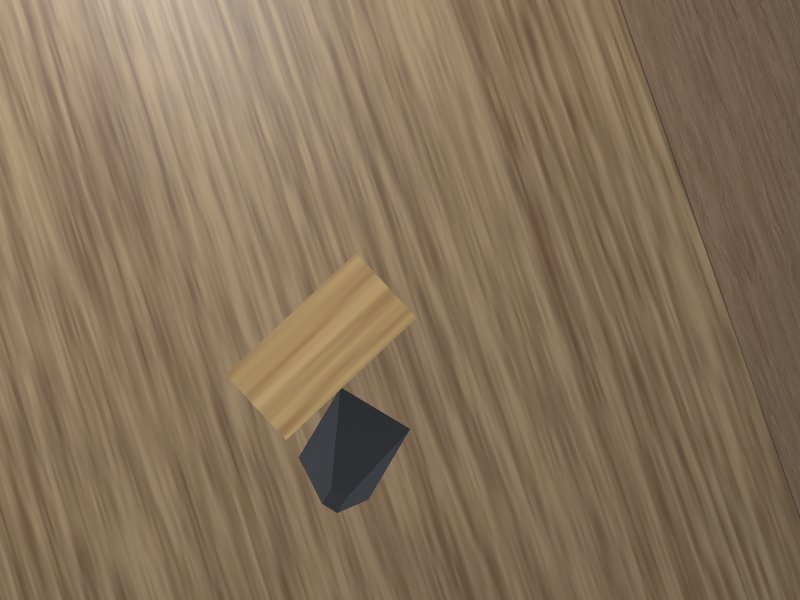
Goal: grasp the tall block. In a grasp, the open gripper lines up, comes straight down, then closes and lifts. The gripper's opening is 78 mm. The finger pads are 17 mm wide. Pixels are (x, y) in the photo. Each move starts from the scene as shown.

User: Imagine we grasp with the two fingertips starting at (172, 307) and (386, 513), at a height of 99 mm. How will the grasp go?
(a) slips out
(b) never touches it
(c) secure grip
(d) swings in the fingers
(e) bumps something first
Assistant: c

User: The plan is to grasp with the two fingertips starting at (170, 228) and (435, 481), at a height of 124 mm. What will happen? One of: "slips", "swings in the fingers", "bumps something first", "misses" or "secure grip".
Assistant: misses

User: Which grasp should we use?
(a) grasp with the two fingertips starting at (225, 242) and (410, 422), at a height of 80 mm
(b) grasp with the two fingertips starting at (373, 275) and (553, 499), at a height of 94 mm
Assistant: (a)

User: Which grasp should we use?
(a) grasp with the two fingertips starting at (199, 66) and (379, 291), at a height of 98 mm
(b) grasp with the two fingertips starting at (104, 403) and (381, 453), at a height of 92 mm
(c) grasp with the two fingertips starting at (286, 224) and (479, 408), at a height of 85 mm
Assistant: (c)

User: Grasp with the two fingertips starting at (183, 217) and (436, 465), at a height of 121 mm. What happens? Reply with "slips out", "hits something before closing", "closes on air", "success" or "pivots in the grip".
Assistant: closes on air
